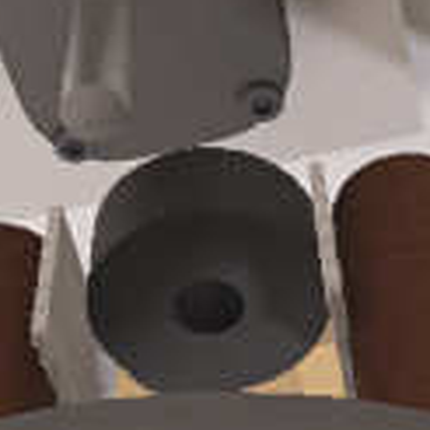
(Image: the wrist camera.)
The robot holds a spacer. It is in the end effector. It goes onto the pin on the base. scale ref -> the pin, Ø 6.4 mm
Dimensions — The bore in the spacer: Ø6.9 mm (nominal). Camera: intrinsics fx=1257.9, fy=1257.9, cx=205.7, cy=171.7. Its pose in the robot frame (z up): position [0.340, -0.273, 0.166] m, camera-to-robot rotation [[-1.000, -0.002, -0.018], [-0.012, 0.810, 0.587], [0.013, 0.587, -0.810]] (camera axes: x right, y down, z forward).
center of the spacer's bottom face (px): (207, 239)
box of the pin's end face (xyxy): [59, 84, 127, 141]
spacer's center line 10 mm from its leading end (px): (208, 306)
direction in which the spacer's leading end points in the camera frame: [-0.01, -0.59, 0.81]

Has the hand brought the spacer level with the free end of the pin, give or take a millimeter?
yes
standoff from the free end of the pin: 0.2 mm
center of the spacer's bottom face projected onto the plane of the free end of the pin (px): (207, 238)

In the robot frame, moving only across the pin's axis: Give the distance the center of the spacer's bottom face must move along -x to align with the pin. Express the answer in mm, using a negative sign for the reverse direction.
-10.8

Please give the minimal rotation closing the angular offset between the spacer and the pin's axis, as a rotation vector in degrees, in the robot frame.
[0, 0, 0]

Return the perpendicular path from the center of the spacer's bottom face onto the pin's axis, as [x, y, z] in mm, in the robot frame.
[10.8, -15.0, 0.0]

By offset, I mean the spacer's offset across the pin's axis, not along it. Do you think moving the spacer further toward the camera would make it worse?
No

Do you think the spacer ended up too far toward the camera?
No

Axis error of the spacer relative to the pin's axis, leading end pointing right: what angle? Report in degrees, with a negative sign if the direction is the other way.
0.0

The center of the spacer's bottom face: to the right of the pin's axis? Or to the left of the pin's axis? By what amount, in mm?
11.4 mm right
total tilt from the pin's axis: 0.0°
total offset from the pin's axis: 18.5 mm
